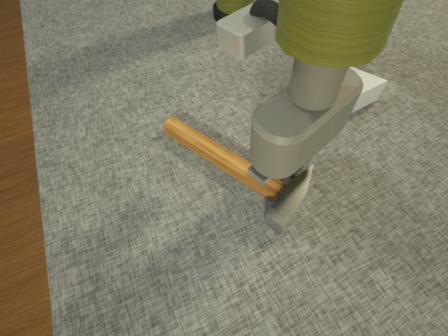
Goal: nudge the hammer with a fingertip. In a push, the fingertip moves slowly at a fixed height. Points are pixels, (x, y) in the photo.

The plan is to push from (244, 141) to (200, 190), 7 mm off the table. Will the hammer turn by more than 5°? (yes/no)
yes
